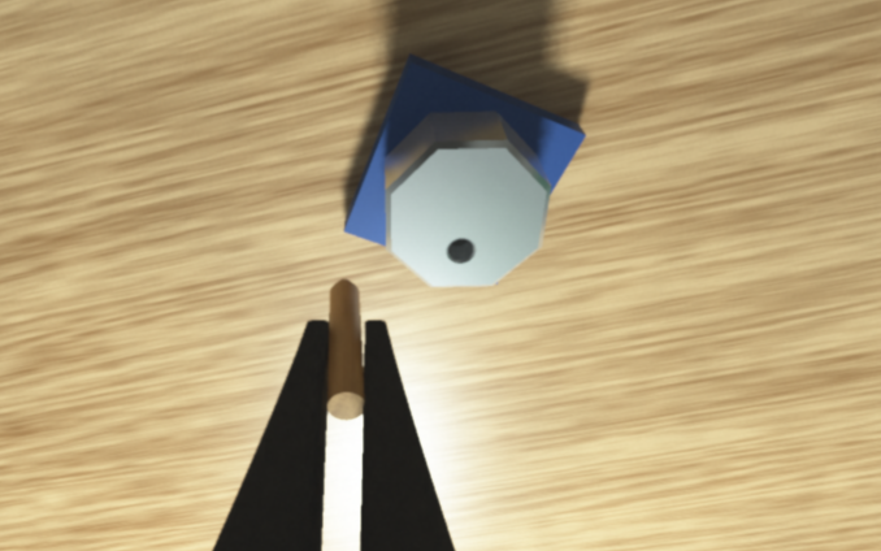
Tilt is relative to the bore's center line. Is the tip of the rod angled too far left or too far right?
Too far left
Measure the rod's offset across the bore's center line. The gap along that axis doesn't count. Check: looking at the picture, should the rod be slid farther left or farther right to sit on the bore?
Farther right
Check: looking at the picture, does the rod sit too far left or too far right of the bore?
Too far left
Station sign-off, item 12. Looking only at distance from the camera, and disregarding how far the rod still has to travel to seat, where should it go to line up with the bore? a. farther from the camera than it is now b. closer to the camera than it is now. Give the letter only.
a
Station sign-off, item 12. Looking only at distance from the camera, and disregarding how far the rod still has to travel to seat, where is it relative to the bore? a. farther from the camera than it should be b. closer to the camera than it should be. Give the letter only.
b
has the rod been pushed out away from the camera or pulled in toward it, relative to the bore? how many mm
pulled in toward the camera, 26.4 mm
